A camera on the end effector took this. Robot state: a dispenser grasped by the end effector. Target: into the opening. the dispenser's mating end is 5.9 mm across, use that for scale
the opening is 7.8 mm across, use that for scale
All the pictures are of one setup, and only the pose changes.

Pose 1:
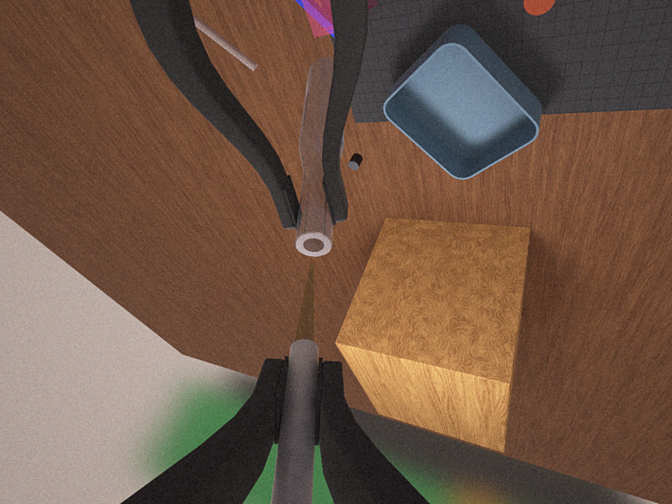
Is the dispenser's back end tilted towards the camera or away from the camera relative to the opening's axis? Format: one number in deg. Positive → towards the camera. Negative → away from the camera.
17
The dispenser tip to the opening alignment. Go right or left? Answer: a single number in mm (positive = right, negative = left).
0.1
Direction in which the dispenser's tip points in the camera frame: [0.00, -0.55, 0.84]

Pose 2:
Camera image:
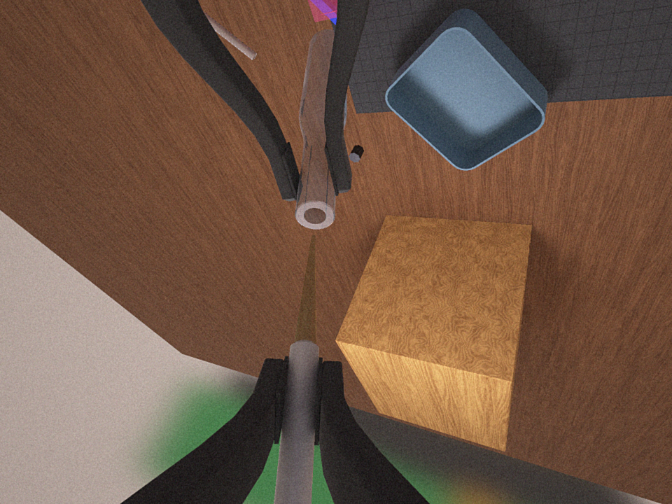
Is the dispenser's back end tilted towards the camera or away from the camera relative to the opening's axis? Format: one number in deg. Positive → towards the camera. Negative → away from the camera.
0
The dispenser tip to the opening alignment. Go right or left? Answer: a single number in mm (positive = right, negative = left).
0.0
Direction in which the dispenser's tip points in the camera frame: [0.02, -0.76, 0.65]

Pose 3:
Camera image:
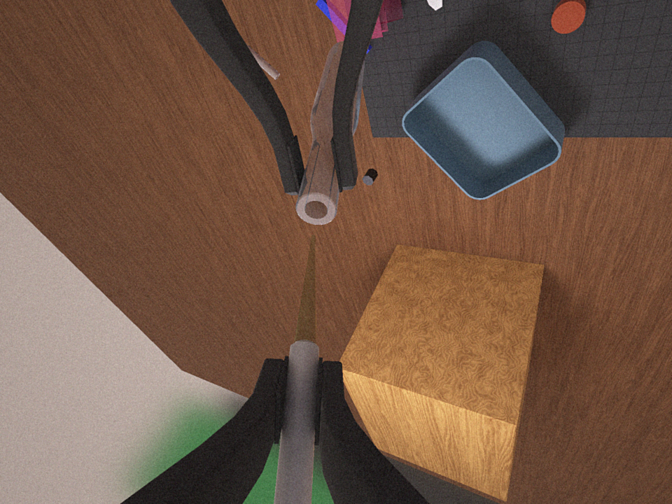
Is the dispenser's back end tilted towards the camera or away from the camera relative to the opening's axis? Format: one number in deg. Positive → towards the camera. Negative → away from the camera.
-3
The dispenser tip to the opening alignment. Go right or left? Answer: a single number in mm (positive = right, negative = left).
-0.8
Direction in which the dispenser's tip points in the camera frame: [0.02, -0.76, 0.65]

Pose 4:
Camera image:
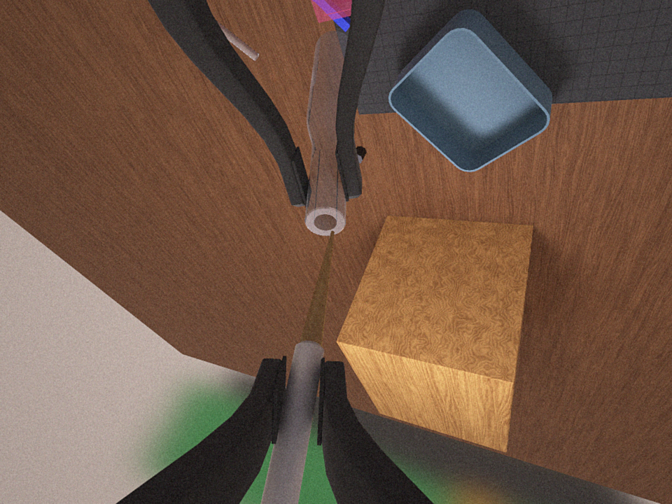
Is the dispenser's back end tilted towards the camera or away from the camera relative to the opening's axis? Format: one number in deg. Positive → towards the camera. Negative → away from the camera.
-4
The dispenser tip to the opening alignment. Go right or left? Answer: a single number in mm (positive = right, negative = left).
-2.6
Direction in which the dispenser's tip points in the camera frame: [0.15, -0.80, 0.59]

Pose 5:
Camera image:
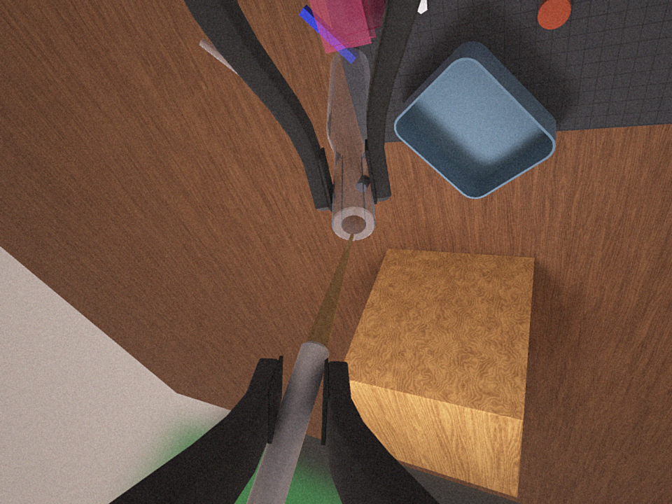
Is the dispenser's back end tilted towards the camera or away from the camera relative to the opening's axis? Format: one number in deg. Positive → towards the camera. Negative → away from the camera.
-8
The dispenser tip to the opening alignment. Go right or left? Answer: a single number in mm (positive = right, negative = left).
0.5
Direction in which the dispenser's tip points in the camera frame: [0.27, -0.77, 0.57]
